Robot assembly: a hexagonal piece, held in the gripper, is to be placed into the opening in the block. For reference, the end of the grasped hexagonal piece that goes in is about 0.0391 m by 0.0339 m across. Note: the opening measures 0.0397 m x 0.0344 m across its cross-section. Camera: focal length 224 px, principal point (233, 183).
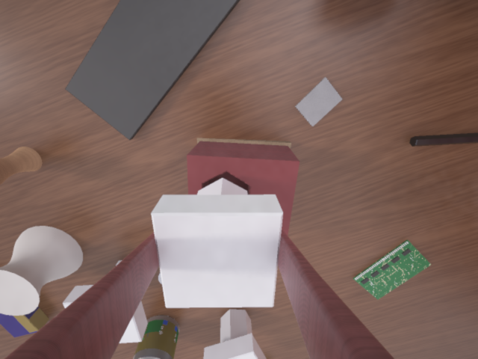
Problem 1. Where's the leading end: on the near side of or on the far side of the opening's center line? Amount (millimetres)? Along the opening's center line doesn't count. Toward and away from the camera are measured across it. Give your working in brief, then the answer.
Leading end at (223, 202), opening at (225, 197)
Gap along the axis ≈ 7.7 mm
Pushed straight in, it lands at (224, 197)
Its miss has a component of 1.0 px to the far side
Scale that way ≈ 1.2 px/mm
Offset = 1.0 / 1.2 = 0.8 mm
Final answer: far side, 0.8 mm
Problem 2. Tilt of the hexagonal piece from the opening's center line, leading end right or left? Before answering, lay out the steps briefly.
Leading end at (223, 202)
50 mm back along its center line: (219, 247)
If it were straight, that would be at (213, 247)
The difference has a component of 6.3 px right
At about 1.96 px/mm, that's 6.3 / 1.96 = 3.2 mm
Its back end leans asin(3.2 / 50) = 4° that way, so its leading end points left
Final answer: left
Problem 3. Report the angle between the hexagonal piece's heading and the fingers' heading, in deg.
12°
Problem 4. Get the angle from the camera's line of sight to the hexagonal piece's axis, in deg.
28°
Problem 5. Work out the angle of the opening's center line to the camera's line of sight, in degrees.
26°
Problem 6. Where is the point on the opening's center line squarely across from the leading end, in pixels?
(225, 201)
